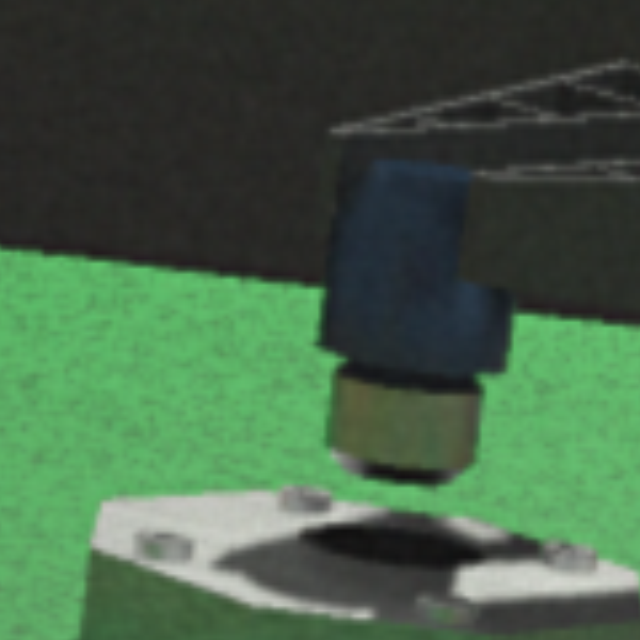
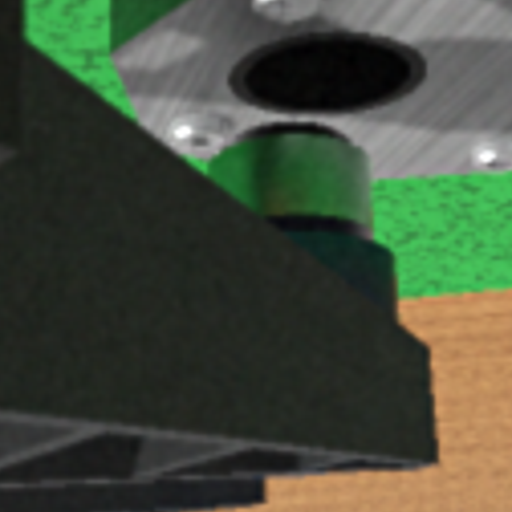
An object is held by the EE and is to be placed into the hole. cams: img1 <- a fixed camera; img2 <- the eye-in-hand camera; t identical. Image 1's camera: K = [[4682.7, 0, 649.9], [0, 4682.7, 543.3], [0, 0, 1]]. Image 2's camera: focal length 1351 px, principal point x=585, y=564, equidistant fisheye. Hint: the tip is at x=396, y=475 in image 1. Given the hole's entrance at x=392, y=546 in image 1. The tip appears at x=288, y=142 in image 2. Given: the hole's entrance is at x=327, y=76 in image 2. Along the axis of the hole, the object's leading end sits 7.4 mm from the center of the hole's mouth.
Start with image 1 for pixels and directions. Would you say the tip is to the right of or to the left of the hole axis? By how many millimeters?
1 mm left
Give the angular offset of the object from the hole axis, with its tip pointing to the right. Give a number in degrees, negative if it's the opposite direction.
1
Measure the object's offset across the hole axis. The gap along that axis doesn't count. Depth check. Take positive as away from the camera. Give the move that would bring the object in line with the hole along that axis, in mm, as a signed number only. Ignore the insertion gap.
-5
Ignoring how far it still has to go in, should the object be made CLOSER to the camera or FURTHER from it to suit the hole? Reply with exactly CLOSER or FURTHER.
CLOSER
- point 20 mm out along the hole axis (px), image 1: x=416, y=377
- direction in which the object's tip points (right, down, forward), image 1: [-0.14, 0.97, 0.18]
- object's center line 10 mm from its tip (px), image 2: x=290, y=229
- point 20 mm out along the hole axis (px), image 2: x=336, y=246
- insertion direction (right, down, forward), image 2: [-0.10, -0.99, 0.07]
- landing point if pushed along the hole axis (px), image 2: x=285, y=81
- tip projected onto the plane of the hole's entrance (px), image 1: x=388, y=537
